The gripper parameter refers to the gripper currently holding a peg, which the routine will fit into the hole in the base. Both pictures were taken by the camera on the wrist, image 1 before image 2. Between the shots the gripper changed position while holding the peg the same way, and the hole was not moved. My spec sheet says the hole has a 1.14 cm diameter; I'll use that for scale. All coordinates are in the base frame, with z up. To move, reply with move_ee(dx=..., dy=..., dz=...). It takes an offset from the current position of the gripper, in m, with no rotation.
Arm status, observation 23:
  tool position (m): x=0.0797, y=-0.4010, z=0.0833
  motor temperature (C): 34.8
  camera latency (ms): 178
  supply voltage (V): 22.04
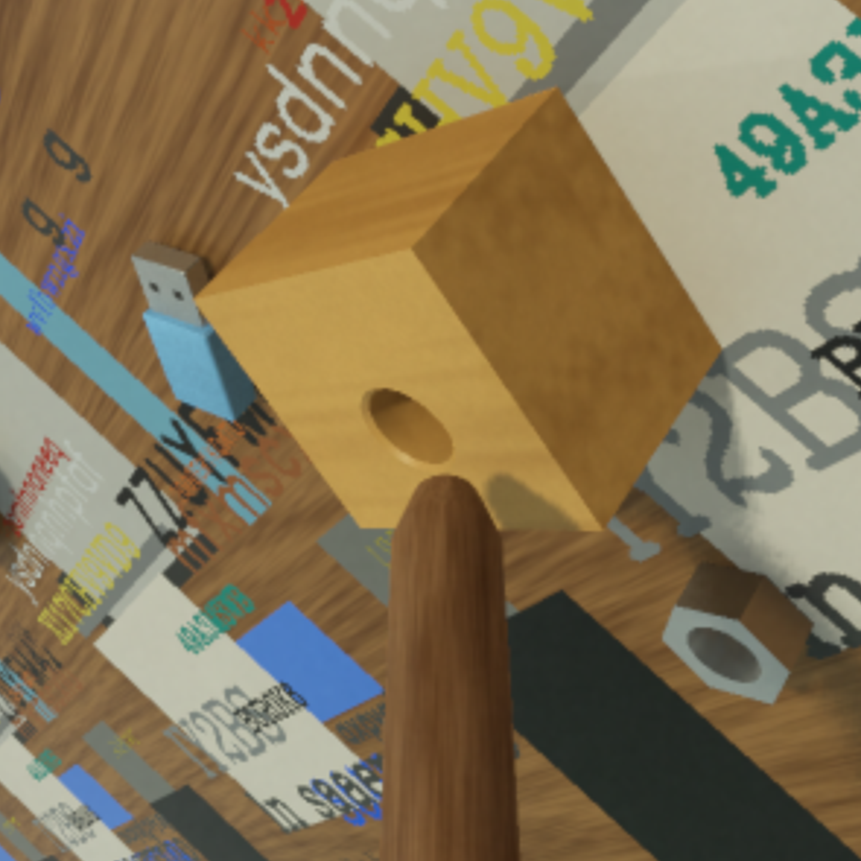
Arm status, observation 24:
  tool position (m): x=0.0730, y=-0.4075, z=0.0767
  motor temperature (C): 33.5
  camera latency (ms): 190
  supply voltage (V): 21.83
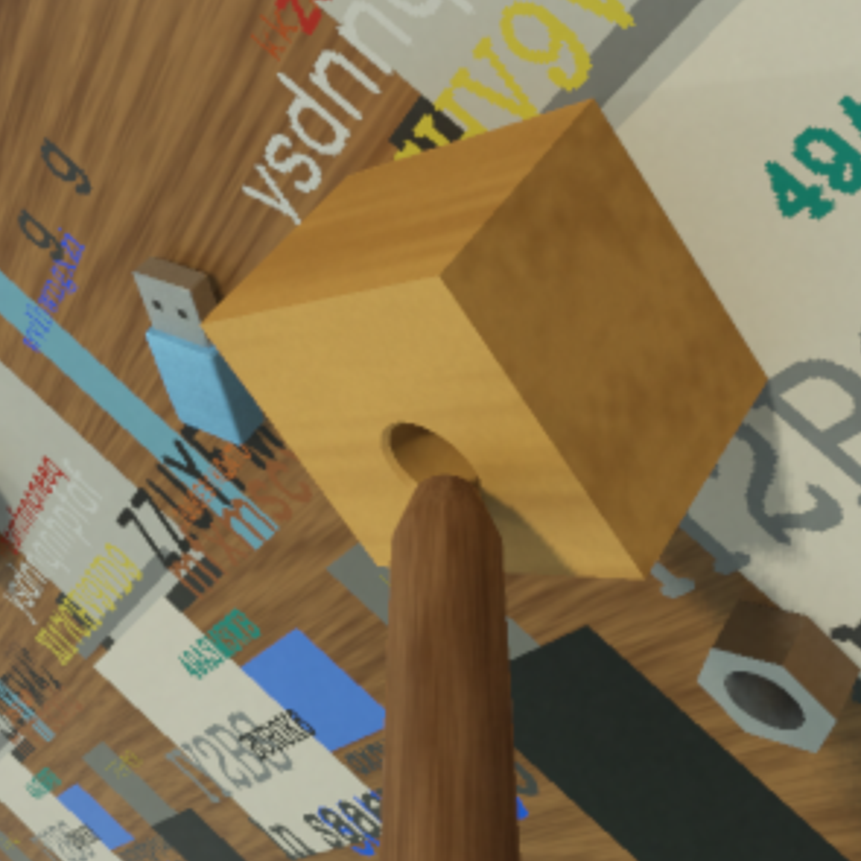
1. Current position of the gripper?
x=0.0730, y=-0.4075, z=0.0767

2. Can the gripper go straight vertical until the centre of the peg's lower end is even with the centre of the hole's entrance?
move_ee(dx=0.0000, dy=0.0000, dz=-0.0021)

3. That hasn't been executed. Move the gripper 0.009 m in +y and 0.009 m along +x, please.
move_ee(dx=0.0090, dy=0.0090, dz=0.0000)
